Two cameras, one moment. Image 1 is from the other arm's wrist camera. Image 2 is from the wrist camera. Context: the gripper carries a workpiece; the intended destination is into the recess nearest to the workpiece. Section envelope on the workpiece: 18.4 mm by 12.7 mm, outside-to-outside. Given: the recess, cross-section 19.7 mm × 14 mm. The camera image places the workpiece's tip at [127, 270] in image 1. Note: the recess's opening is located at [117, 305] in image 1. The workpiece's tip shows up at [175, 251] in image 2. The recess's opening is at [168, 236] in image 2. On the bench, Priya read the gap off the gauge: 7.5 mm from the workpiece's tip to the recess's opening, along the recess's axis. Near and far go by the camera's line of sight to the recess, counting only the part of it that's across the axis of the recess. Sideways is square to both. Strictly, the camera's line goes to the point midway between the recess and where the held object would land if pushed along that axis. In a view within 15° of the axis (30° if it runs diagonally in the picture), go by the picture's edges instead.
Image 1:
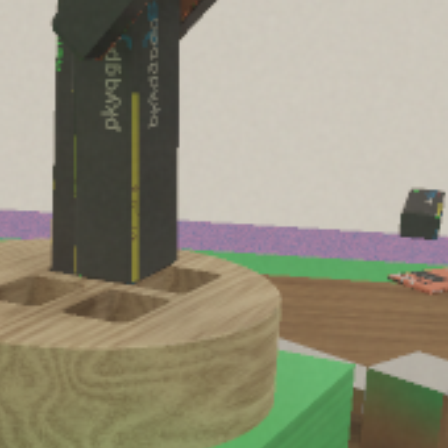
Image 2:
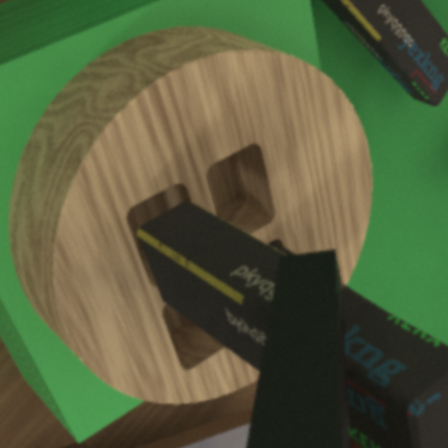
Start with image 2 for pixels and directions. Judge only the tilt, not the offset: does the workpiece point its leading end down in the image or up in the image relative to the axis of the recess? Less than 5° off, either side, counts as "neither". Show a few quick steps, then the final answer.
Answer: Leading end at [175, 251]
50 mm back along its center line: [348, 363]
If it were straight, that would be at [343, 375]
The difference has a component of 12.9 px up in the image
At about 6.48 px/mm, that's 12.9 / 6.48 = 2.0 mm
Its tail end leans asin(2.0 / 50) = 2° that way, so its leading end points down in the image
=> neither
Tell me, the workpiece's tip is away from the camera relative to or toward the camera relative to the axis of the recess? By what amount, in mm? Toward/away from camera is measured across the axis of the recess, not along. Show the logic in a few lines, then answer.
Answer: Image 2: leading end at [175, 251], recess at [168, 236]
Image 1: leading end at [127, 270], recess at [117, 305]
Let g be the gap along the axis, d the offset away from image 2's camera, and s the offset downward in image 2
s ≈ 1.6 mm
In image 2 it looks 2.8 mm out along the axis: 0.62 g + 0.78 d - 0.01 s = 2.8
In image 1 it looks 6.6 mm out along the axis: 0.96 g + 0.28 d = 6.6
Solving: g = 7.6 mm, d = -2.4 mm
=> Toward, 2.4 mm
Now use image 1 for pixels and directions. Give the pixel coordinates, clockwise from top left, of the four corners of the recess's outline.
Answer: [57, 311], [110, 288], [174, 300], [124, 324]
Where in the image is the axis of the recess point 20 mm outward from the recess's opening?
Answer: [121, 200]
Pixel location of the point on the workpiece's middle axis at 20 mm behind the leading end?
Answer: [127, 162]
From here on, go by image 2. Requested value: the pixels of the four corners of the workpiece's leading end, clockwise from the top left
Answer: [137, 228], [186, 201], [209, 272], [164, 299]
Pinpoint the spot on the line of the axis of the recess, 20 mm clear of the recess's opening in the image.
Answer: [223, 276]
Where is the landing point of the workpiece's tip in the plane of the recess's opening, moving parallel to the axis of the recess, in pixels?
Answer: [155, 236]
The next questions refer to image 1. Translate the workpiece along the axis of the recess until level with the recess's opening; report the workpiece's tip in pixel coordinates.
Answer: [125, 309]
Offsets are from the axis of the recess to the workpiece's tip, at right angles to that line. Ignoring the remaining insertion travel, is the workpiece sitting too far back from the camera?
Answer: No.
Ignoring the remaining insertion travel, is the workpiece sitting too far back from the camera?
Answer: No.
